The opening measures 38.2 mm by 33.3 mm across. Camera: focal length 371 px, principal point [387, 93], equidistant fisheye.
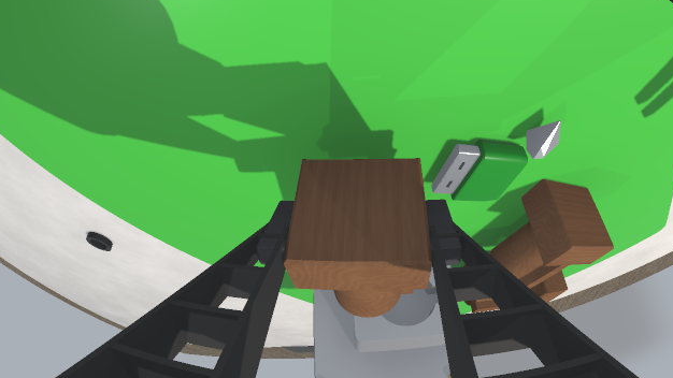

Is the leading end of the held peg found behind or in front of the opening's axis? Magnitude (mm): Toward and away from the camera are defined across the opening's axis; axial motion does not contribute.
In front, 11.0 mm
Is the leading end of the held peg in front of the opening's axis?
Yes
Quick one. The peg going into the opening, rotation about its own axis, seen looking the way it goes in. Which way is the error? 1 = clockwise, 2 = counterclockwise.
1
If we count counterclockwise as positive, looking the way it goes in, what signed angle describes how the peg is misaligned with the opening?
-4°
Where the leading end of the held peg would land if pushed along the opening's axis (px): [365, 306]
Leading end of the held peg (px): [367, 287]
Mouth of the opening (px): [405, 297]
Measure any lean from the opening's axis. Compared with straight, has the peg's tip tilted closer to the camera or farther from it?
Closer to the camera.
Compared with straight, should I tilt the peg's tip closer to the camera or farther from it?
Farther from the camera.
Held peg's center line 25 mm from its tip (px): [364, 262]
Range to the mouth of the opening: 20.9 cm
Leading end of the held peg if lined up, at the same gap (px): [414, 276]
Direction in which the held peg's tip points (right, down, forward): [0.00, 0.81, 0.59]
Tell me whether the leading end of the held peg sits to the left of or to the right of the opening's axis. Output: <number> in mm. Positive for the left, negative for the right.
19.1
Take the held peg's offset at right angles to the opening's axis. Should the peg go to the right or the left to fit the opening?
It should go to the right.
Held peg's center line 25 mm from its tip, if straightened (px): [370, 266]
